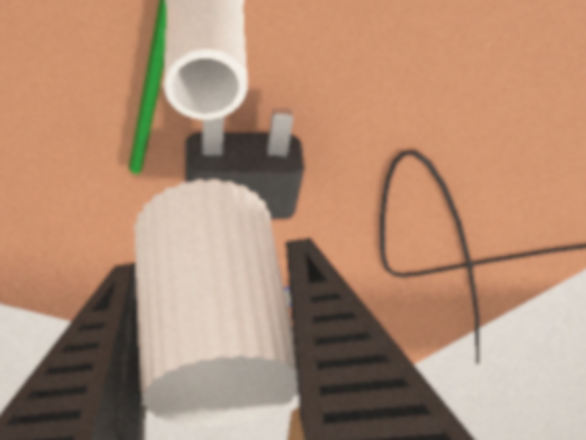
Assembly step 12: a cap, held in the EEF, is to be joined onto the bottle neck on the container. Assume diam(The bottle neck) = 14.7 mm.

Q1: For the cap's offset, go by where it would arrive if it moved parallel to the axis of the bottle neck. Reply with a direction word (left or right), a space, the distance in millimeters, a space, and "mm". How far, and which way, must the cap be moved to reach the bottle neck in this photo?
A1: right 0.7 mm
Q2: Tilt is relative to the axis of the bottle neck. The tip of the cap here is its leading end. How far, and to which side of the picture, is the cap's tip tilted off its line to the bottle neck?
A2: 5° to the left
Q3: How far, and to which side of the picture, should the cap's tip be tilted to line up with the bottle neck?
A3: 5° to the right
